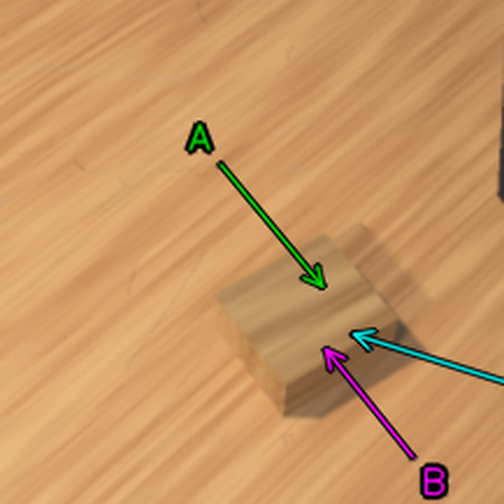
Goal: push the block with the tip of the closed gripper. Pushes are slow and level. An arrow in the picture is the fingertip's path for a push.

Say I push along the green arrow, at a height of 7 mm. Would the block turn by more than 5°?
Yes
